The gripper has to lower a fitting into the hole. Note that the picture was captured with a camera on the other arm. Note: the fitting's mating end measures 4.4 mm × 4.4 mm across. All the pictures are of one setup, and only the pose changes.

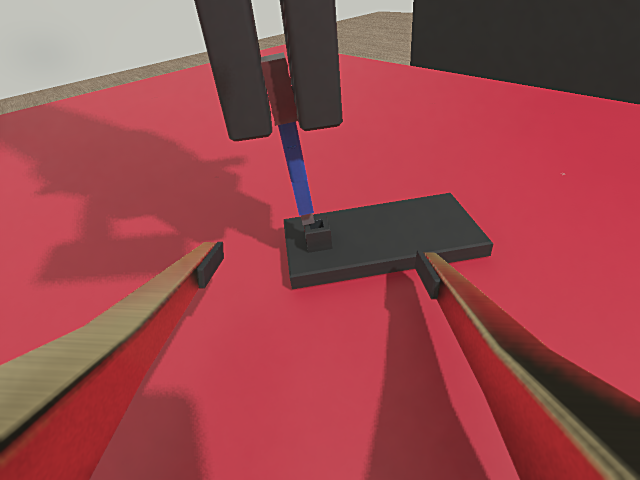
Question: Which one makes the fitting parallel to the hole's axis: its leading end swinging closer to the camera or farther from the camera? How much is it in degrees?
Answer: 2 deg farther
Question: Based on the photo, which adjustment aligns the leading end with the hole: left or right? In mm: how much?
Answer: 2.9 mm right
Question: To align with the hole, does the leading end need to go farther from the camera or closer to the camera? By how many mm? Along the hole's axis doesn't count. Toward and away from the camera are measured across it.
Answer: 1.6 mm closer
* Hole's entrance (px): (316, 224)
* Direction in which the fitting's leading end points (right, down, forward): [0.16, 0.80, 0.58]

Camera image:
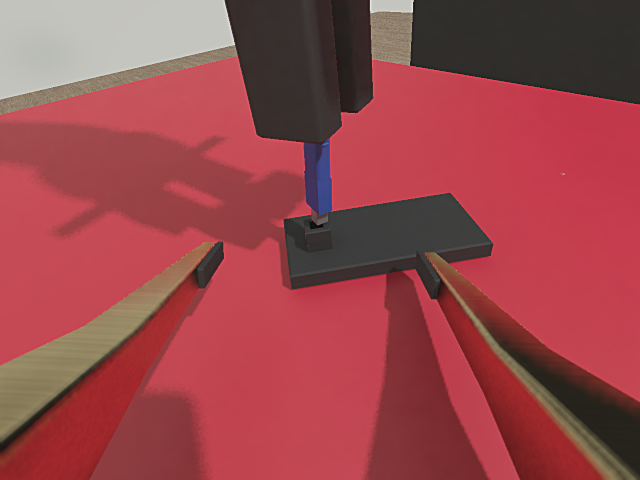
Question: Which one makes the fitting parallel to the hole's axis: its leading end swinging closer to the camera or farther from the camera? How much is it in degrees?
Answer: 0 deg
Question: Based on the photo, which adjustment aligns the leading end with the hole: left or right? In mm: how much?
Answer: 1.4 mm left
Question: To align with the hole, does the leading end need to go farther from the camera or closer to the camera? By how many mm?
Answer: 0.1 mm closer
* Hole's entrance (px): (316, 224)
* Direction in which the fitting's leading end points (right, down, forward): [0.04, 0.80, 0.60]

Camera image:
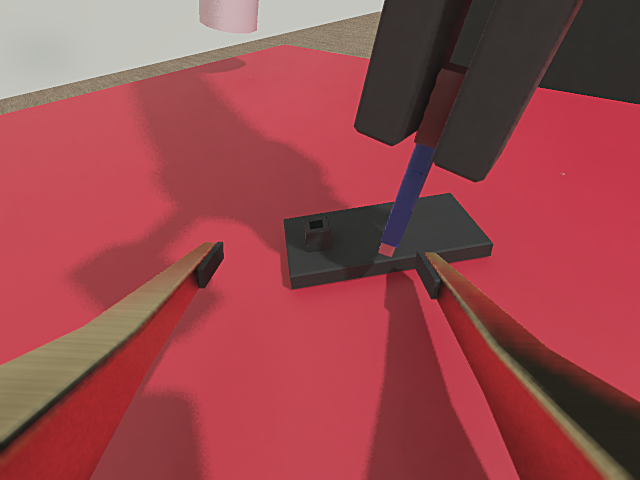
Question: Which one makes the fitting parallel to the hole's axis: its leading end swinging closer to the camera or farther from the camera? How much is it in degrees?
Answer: 1 deg closer
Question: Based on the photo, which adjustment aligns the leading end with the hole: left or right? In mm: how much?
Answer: 23.2 mm left
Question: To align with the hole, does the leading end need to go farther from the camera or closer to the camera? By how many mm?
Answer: 18.3 mm farther
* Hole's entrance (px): (316, 224)
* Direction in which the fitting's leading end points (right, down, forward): [-0.17, 0.77, 0.62]

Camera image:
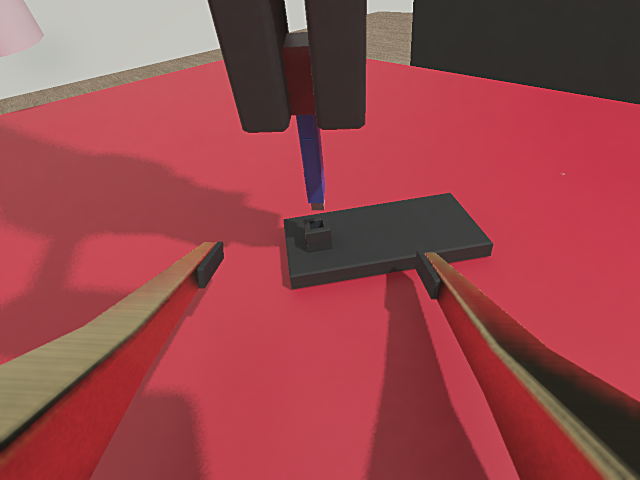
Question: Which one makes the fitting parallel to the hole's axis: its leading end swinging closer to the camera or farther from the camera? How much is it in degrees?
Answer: 10 deg closer
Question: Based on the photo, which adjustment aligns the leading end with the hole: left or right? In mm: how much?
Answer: 1.5 mm left
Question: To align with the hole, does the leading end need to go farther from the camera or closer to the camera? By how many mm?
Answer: 0.4 mm closer
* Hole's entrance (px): (316, 224)
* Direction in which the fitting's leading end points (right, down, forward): [0.09, 0.67, 0.74]

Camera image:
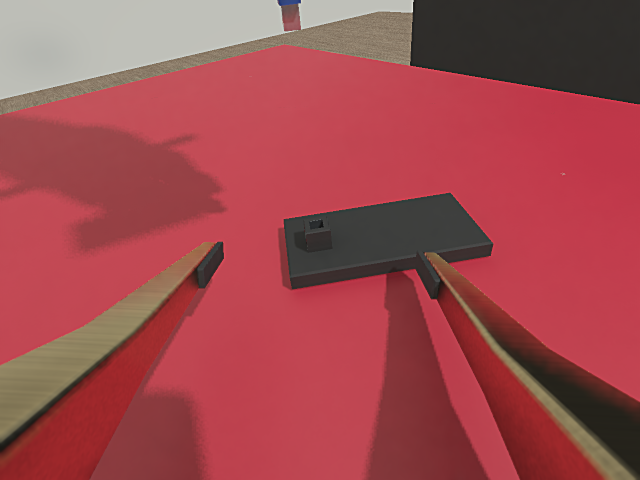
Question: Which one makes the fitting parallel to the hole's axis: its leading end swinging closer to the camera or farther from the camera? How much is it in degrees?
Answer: 0 deg
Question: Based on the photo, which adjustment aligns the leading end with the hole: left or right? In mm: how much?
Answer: 0.0 mm
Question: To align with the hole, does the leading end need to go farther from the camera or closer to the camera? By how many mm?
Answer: 0.3 mm closer
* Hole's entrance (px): (316, 224)
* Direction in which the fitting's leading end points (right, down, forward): [0.09, 0.79, 0.60]

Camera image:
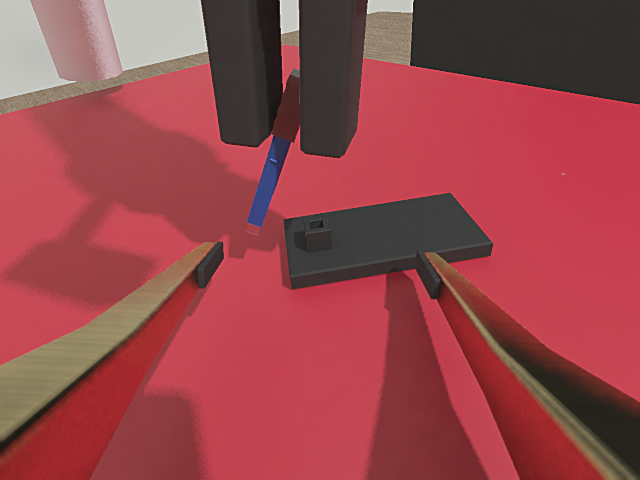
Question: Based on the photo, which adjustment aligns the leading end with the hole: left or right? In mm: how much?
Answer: 23.3 mm right
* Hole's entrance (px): (316, 224)
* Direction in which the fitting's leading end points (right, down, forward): [-0.35, 0.76, 0.55]

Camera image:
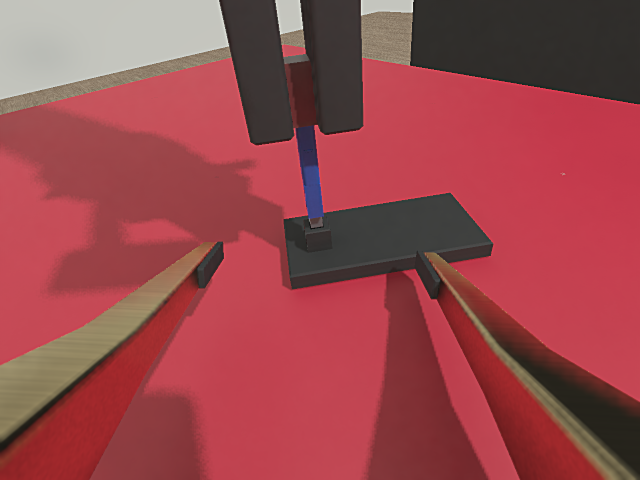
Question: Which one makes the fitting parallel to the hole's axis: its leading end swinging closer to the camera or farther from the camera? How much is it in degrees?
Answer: 0 deg
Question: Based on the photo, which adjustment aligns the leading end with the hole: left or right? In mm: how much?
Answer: 0.0 mm
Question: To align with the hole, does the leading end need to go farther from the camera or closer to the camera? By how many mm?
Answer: 0.0 mm
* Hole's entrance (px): (316, 224)
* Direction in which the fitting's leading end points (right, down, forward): [0.10, 0.79, 0.61]

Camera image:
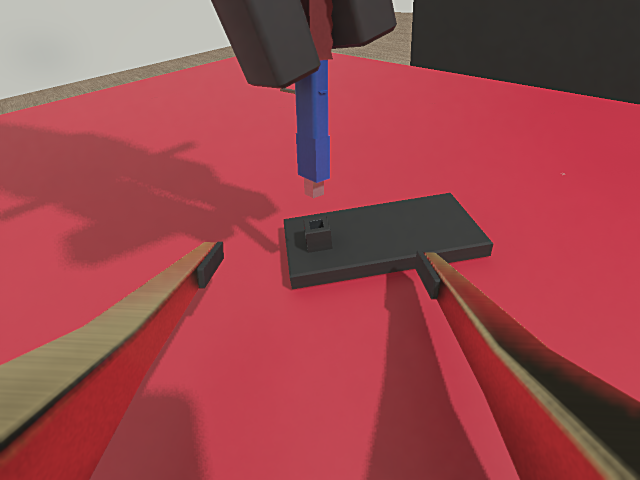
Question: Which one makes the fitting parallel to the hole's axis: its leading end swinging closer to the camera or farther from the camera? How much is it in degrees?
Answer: 7 deg farther
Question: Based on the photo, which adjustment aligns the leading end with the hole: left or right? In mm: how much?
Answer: 0.5 mm left
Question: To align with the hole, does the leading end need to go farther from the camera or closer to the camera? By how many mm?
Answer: 9.7 mm farther
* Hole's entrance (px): (316, 224)
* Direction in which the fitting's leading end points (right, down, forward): [0.02, 0.87, 0.50]
